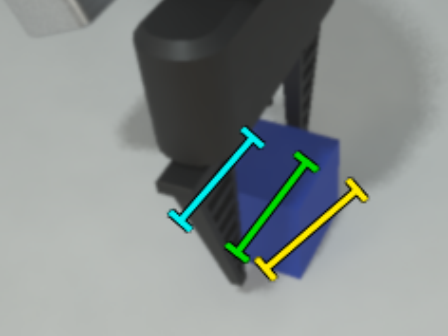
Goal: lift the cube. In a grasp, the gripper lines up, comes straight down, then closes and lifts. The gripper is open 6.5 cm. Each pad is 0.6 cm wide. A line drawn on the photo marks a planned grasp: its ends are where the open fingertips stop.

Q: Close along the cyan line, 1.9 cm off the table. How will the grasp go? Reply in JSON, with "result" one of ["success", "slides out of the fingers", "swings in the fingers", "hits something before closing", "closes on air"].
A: {"result": "closes on air"}
